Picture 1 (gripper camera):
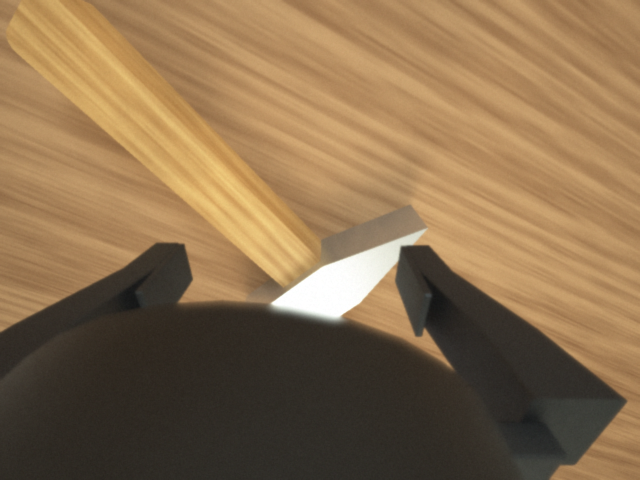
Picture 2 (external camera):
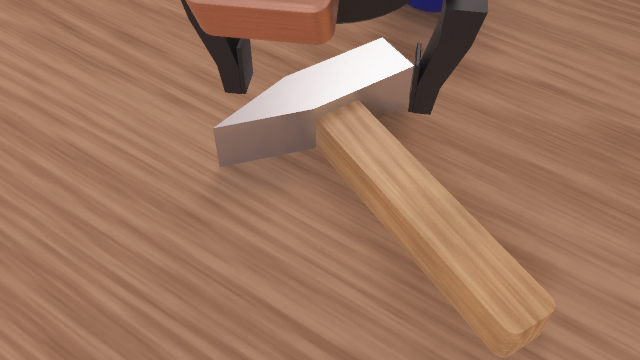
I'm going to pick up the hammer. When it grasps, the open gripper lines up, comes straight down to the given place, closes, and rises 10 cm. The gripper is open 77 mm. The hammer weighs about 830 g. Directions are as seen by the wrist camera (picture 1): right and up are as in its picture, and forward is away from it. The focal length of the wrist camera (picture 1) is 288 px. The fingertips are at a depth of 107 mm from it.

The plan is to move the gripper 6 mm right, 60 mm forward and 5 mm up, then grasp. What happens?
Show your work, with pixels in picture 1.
Open fingertips: (246, 245) and (380, 246)
Their height above the table: 14 mm
Way in: a finger hits the hammer at (385, 273).
Answer: A finger hits the hammer on the way in.
